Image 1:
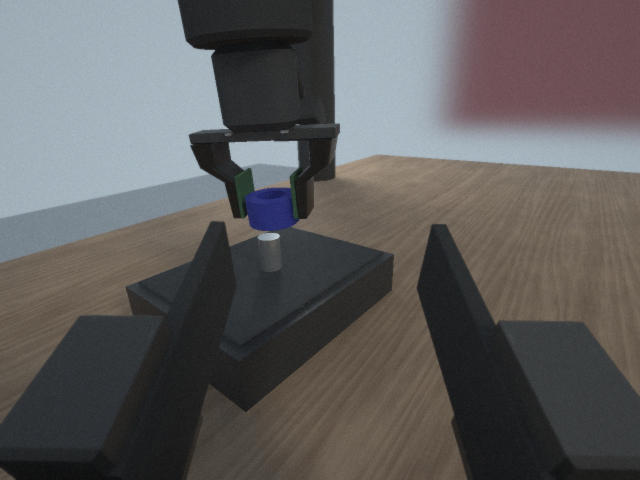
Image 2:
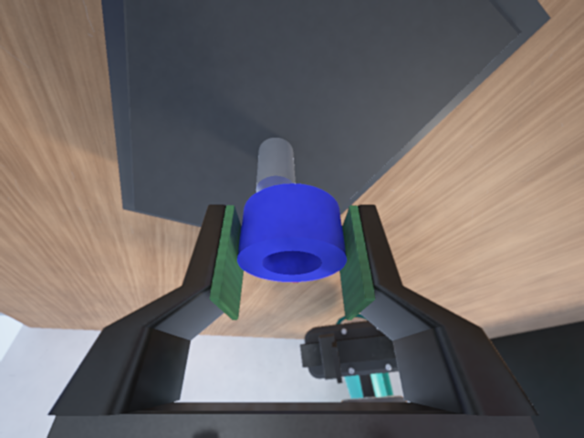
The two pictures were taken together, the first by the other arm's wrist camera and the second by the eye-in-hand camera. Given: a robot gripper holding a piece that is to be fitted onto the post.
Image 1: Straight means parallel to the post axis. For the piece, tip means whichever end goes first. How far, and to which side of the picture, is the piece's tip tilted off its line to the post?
3° to the right
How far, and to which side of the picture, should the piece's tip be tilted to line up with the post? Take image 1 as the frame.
3° to the left
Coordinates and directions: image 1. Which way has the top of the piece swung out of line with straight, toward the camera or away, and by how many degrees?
Toward the camera, 3°
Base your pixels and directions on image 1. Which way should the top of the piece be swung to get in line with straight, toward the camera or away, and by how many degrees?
Away from the camera, 3°
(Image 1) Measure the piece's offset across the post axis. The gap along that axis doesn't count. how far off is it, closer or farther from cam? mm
closer, 2.7 mm
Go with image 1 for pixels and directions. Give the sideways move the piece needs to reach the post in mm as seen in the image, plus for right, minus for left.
-4.8 mm
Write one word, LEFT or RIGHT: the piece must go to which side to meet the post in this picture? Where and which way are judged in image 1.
LEFT
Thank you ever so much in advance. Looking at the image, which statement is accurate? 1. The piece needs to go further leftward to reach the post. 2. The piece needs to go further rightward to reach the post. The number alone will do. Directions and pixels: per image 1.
1
